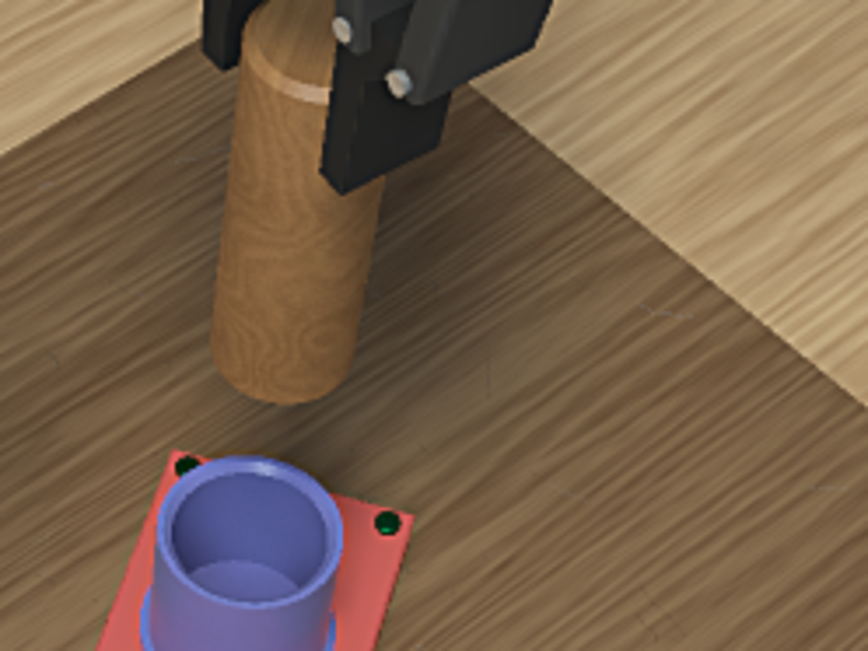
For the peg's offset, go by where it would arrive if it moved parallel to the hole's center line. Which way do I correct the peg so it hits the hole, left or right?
left
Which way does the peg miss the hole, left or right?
right
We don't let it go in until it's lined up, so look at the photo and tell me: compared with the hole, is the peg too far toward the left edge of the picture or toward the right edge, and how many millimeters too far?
Toward the right edge, 1.5 mm
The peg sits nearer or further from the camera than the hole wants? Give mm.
Further, 1.5 mm.
